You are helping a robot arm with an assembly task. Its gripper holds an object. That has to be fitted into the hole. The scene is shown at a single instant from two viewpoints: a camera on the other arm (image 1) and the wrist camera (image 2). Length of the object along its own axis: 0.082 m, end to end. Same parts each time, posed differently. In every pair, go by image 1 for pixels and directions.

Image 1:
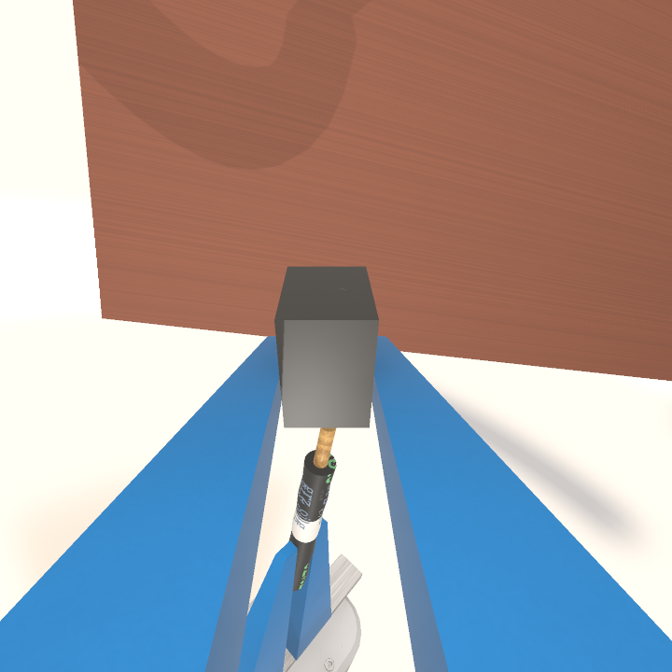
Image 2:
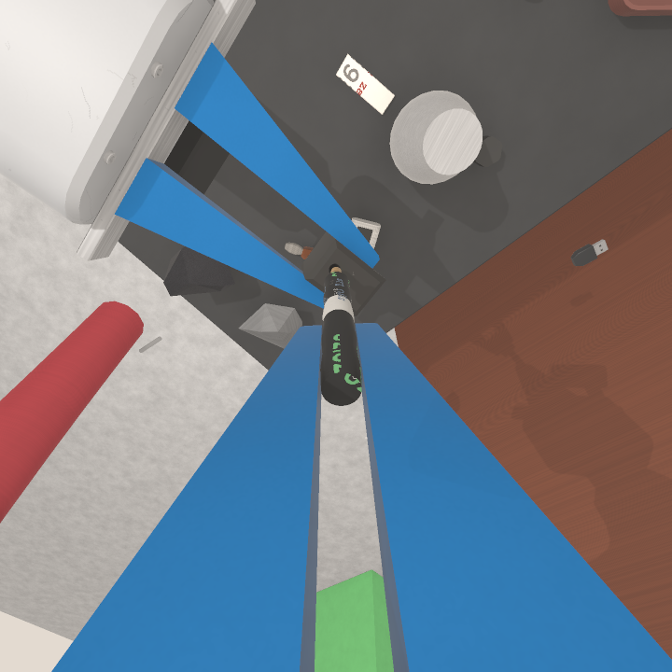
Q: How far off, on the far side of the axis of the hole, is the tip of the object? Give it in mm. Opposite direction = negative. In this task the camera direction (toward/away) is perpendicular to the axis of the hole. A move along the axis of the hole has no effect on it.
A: 0

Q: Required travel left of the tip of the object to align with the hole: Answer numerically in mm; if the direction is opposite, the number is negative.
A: 0

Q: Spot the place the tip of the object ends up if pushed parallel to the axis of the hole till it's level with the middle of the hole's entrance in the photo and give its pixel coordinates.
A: (328, 414)

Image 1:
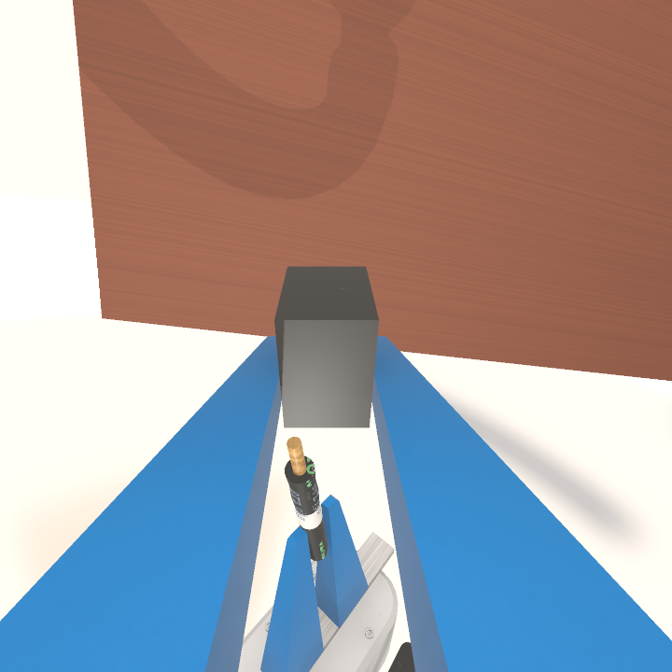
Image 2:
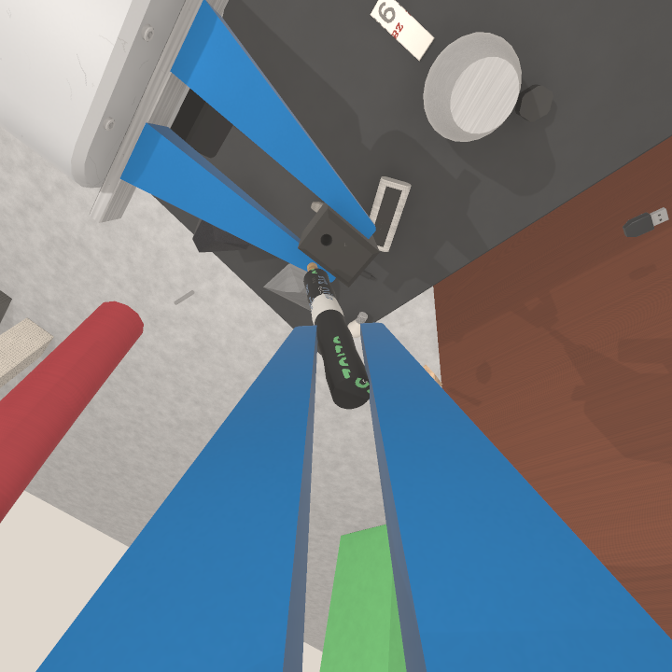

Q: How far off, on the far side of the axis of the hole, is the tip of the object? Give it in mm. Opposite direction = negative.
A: 1

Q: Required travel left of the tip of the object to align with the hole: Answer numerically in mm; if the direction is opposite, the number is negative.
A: -10

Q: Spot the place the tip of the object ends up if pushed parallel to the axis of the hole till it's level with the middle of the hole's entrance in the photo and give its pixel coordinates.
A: (291, 412)

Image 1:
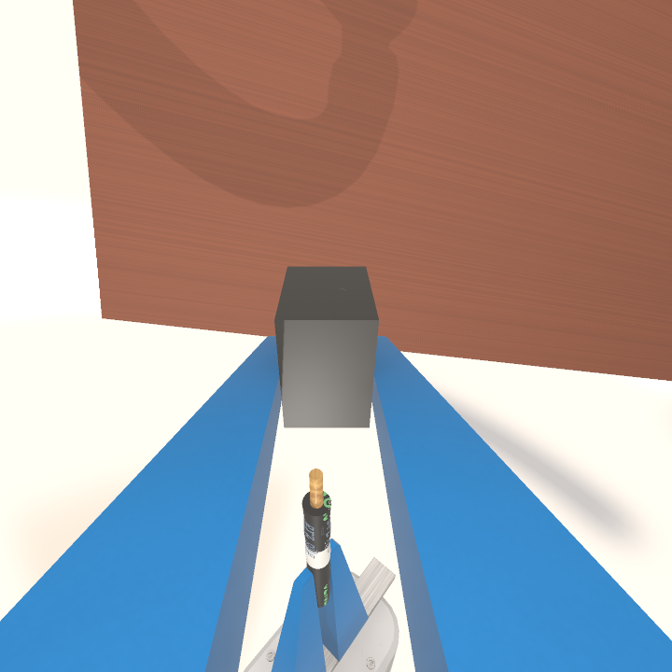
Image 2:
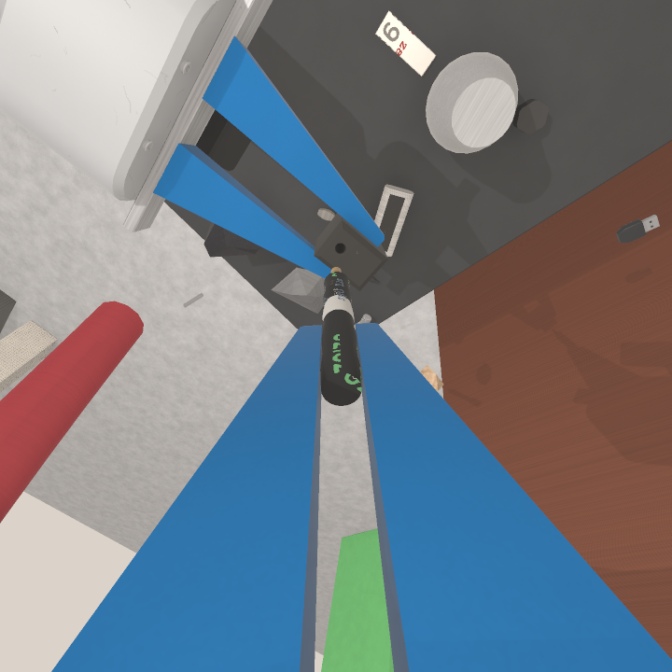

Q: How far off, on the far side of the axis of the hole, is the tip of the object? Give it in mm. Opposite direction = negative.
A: 0

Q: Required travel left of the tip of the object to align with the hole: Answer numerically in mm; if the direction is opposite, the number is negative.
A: -4

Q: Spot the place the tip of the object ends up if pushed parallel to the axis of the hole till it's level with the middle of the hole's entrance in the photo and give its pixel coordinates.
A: (314, 413)

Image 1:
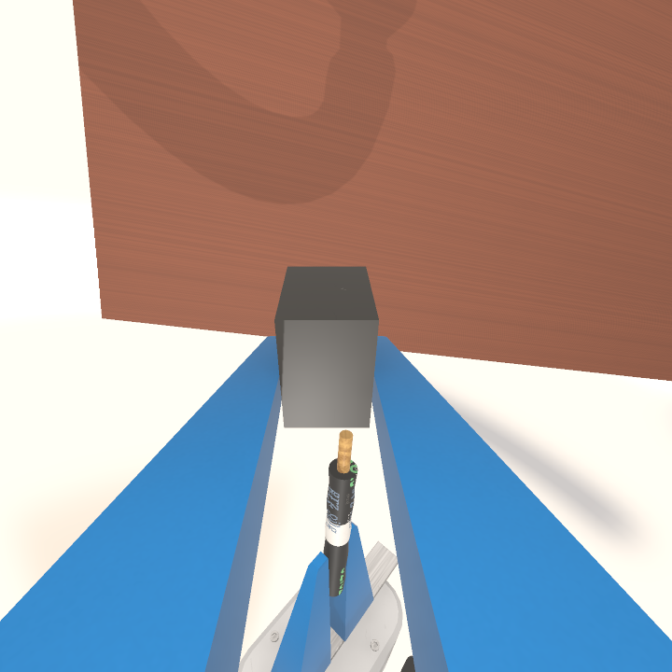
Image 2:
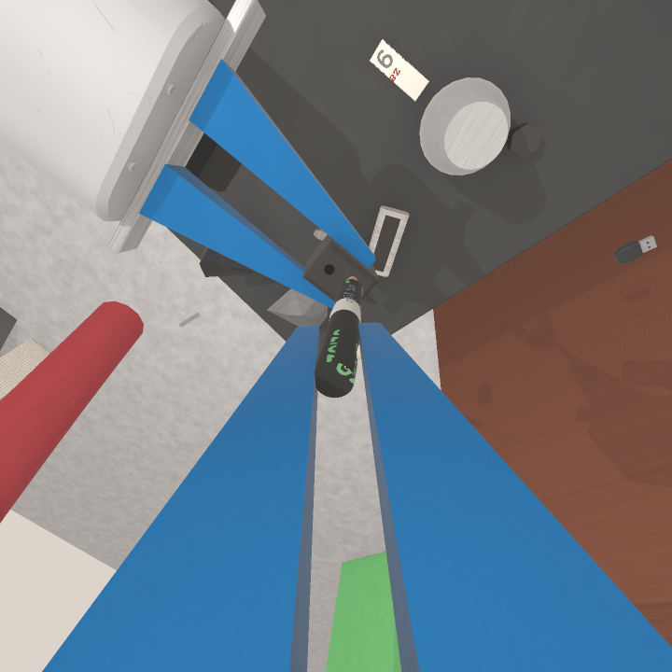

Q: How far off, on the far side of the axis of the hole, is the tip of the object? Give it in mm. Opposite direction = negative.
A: 8

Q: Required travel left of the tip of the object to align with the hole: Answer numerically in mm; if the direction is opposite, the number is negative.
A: 5

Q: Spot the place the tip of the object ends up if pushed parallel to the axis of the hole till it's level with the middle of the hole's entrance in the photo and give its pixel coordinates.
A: (347, 394)

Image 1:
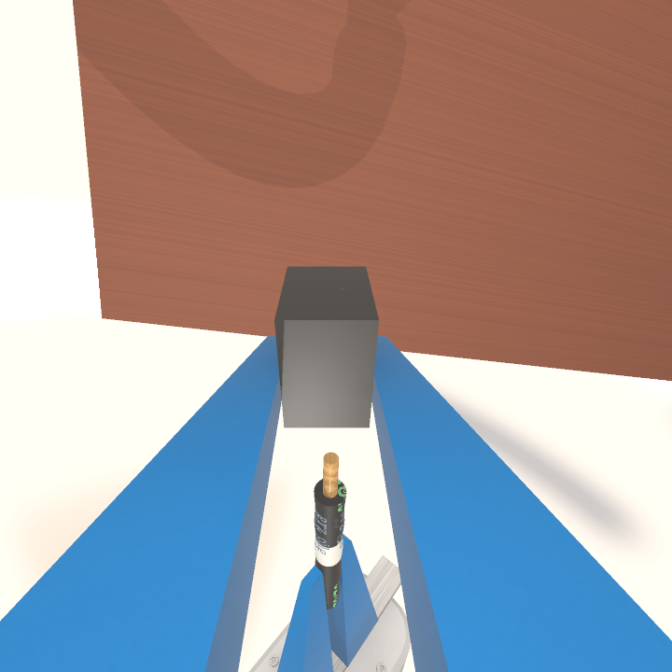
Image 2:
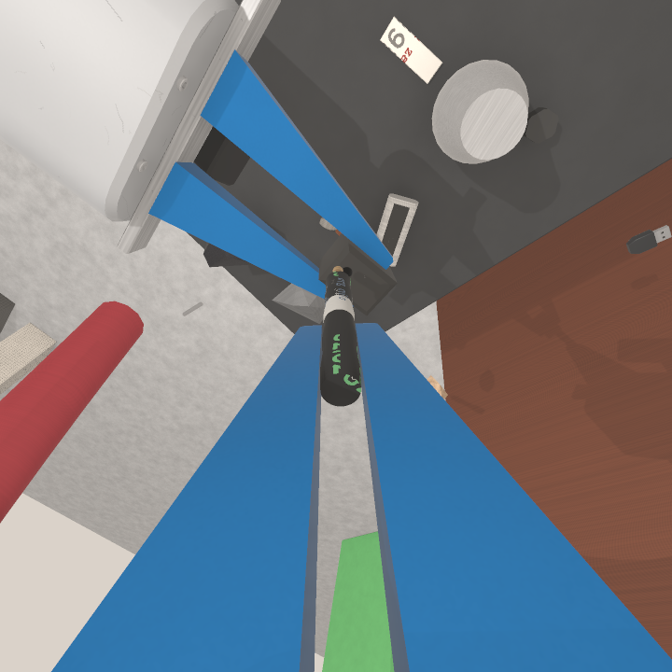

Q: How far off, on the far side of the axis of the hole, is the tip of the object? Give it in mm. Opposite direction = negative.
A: -6

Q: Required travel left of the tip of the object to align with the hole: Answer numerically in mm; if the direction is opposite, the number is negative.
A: 1

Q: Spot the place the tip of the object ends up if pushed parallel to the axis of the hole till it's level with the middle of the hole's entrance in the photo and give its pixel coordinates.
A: (331, 430)
